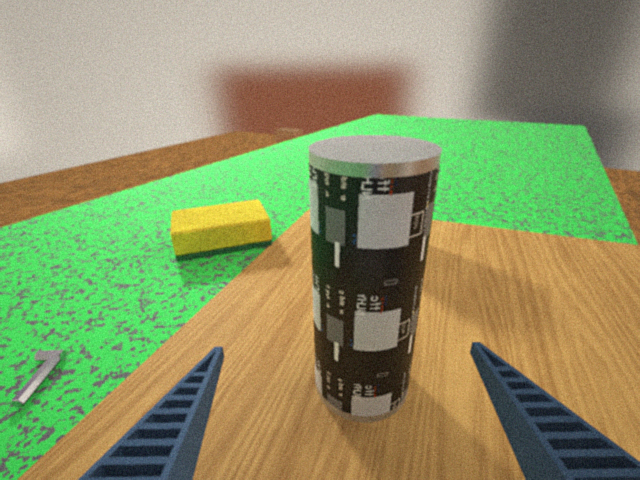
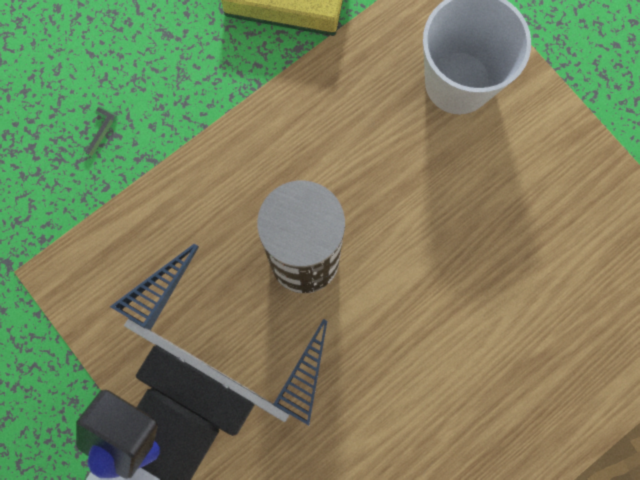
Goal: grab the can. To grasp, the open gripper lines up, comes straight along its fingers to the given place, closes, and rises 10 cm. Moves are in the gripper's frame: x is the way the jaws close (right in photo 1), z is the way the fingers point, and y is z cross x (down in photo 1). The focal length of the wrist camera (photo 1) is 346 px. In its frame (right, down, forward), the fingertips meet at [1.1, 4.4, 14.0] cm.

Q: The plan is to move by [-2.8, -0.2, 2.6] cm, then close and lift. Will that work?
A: No
